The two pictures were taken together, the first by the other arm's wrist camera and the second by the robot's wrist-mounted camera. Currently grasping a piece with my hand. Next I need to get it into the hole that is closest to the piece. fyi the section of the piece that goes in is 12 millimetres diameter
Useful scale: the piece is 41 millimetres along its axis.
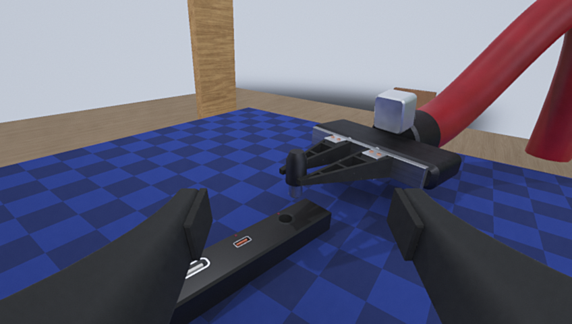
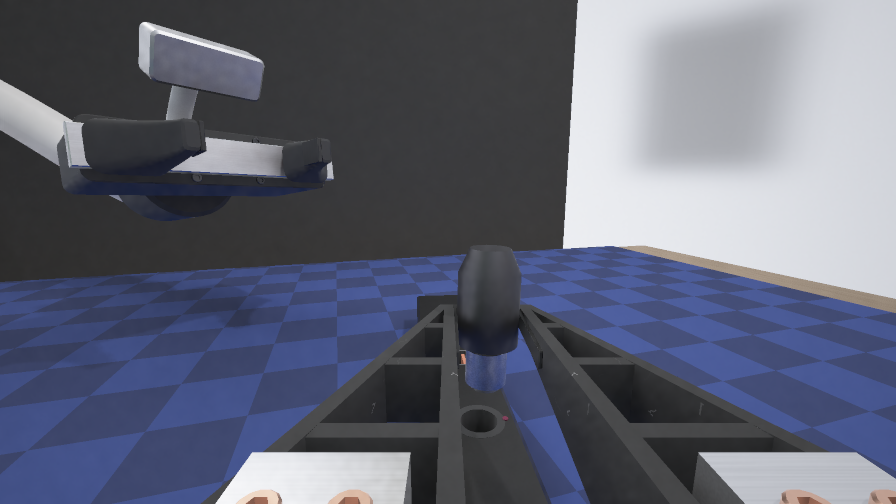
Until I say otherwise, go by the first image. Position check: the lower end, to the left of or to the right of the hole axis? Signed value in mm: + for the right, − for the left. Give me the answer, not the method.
7.4
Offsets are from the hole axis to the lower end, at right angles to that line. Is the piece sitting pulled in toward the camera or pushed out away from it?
Pushed out away from the camera, 7.4 mm.
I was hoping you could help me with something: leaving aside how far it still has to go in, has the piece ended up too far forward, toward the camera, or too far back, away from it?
back
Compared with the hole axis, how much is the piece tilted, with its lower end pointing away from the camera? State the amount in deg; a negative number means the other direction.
0
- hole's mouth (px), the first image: [285, 218]
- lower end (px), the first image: [295, 195]
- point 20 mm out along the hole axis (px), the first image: [286, 198]
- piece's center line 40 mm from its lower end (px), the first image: [297, 153]
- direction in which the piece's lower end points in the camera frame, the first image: [-0.02, 0.91, 0.40]
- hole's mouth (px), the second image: [478, 420]
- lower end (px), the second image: [485, 385]
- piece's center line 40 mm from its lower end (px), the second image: [490, 253]
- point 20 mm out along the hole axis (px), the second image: [479, 365]
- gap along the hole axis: 19.1 mm
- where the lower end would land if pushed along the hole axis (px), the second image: [483, 442]
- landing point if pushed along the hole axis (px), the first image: [294, 214]
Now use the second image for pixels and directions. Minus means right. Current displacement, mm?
-1.7 mm
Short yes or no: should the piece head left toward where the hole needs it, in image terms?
Yes
